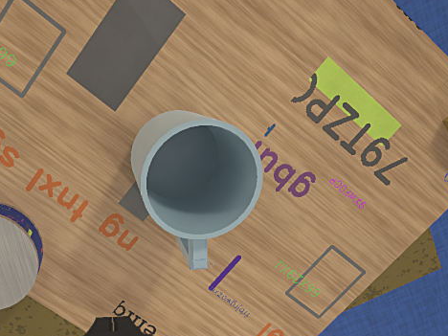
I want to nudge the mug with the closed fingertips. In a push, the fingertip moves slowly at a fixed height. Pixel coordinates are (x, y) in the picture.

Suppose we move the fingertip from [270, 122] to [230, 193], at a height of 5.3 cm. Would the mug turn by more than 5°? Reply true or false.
true
